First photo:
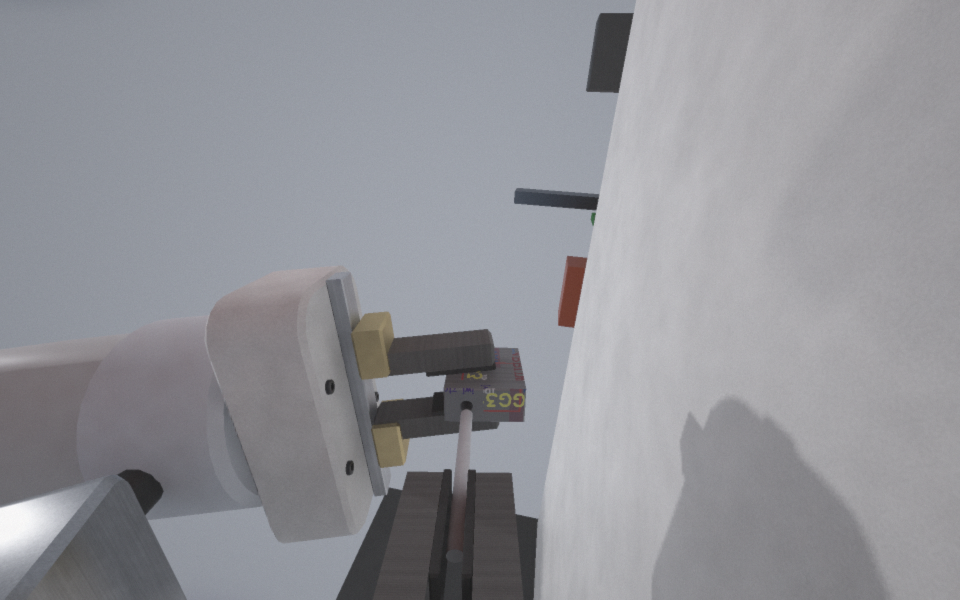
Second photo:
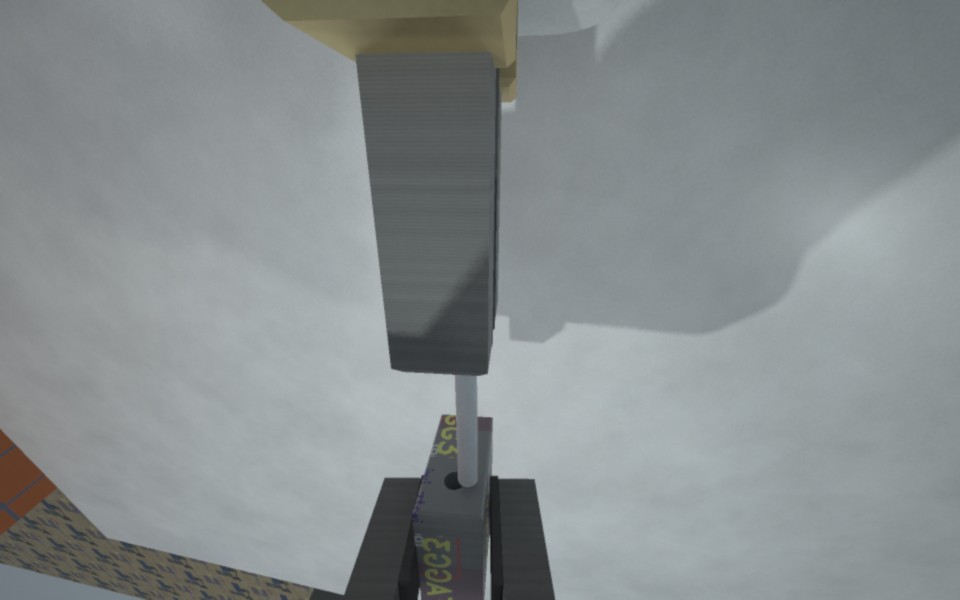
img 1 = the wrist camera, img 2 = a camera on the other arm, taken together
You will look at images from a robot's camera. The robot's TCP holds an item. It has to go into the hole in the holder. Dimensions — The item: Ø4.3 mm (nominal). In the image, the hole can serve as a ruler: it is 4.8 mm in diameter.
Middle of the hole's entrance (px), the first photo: (466, 406)
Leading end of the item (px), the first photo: (466, 414)
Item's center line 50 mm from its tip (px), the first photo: (456, 547)
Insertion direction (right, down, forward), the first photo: [0.00, -0.32, 0.95]
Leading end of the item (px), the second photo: (467, 478)
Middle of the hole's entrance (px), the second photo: (454, 480)
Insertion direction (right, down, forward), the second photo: [0.00, 0.93, 0.38]
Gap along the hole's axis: 0.8 mm
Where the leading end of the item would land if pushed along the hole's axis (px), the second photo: (468, 481)
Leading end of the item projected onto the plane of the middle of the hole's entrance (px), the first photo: (466, 413)
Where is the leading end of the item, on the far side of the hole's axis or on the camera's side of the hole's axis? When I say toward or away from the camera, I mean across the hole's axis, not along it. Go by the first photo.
Far side
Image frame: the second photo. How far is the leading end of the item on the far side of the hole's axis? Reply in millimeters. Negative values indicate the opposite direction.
-0.4
